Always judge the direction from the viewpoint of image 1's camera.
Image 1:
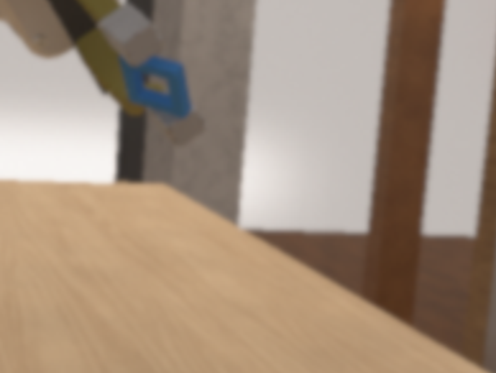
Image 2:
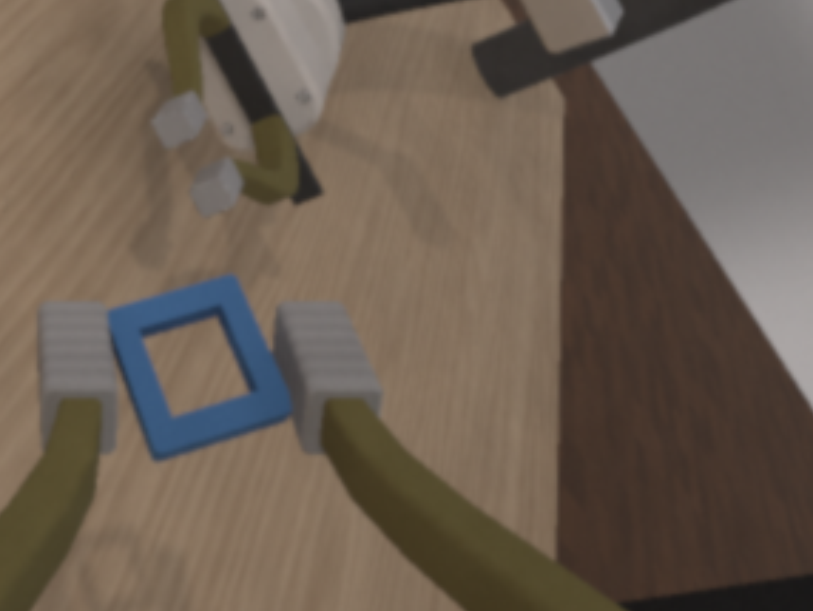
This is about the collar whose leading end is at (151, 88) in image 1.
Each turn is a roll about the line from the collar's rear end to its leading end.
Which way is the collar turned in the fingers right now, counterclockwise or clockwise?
clockwise
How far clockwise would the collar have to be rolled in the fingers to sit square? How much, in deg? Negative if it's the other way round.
-16
